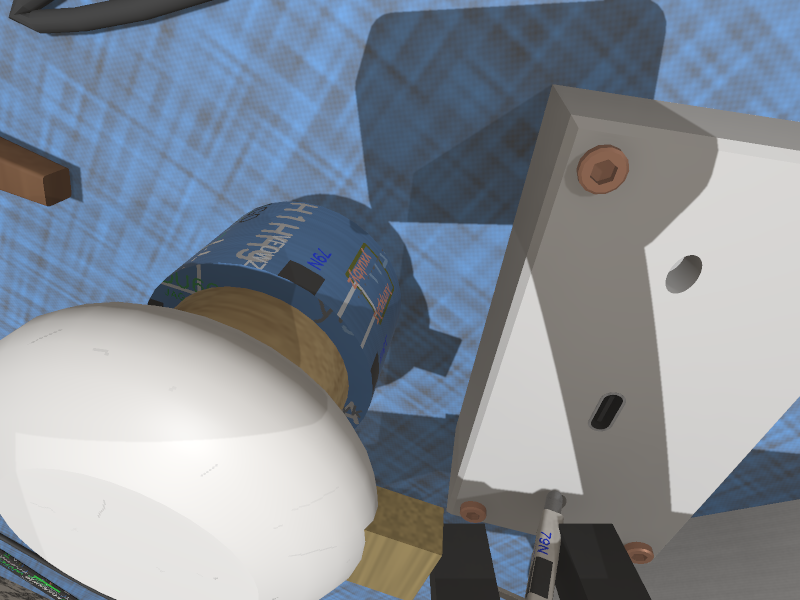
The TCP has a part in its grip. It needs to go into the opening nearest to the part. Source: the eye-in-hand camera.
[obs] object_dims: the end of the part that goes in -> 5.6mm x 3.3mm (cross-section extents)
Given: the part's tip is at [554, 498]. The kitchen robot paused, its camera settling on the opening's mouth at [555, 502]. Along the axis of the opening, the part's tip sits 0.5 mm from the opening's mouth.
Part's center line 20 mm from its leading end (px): [539, 592]
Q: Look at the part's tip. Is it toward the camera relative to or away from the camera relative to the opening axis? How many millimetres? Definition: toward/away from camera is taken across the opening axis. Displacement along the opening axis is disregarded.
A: Toward, 2.2 mm
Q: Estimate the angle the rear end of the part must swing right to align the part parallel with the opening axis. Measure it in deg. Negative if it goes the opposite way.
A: +12
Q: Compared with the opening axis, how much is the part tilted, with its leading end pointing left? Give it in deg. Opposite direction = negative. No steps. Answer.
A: -12
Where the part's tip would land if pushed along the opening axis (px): [554, 496]
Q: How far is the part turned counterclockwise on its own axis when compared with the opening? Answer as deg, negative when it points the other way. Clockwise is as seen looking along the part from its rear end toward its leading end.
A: +6
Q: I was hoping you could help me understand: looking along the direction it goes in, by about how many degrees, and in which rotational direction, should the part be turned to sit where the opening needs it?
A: 6° clockwise
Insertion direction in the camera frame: [0.19, -0.54, 0.82]
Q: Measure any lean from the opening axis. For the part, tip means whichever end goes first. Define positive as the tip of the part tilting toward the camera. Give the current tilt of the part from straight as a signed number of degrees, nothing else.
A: -4
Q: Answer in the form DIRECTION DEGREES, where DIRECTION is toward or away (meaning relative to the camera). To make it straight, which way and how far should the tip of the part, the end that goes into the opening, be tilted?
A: toward 4
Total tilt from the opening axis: 13°
